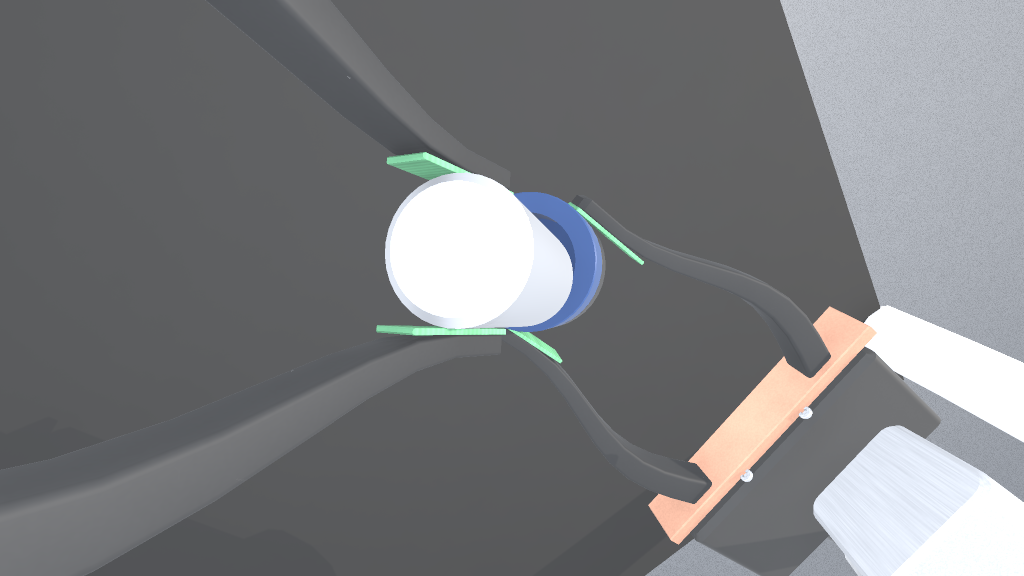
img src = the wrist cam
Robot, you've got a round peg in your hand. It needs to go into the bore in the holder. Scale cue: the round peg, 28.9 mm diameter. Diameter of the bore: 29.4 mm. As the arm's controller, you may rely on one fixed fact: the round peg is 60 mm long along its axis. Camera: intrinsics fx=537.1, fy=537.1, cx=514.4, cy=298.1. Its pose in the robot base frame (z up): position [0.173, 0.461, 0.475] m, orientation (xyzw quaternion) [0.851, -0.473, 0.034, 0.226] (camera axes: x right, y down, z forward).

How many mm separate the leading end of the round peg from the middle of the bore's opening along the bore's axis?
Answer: Unclear when looking along the axis: probably 0 to 15 mm. A look from the side would help.
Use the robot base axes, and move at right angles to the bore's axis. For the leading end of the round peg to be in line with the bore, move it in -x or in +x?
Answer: +x
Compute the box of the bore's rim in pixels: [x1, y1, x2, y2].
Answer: [479, 212, 575, 311]
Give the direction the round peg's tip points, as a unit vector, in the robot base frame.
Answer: [-0.06, -0.61, -0.79]
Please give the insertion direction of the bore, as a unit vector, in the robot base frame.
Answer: [0.00, -0.61, -0.79]
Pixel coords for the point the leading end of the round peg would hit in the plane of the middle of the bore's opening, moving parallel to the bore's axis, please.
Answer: (527, 277)
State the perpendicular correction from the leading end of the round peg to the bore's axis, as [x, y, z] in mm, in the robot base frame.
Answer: [3.5, 2.3, -1.8]
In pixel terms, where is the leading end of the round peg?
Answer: (524, 276)
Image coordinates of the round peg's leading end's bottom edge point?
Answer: (523, 319)
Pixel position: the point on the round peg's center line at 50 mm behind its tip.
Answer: (471, 255)
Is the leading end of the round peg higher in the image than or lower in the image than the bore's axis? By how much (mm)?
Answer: Lower, 4.6 mm
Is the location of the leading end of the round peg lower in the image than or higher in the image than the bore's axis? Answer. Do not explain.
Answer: Lower
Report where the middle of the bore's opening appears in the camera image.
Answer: (526, 261)
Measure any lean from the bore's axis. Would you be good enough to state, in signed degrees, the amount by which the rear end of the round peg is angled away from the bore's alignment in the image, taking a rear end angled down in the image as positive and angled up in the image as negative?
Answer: -3°
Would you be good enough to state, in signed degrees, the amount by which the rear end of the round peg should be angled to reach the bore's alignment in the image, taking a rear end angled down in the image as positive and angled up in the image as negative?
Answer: +3°
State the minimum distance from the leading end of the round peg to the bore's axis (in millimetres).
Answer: 4.6 mm
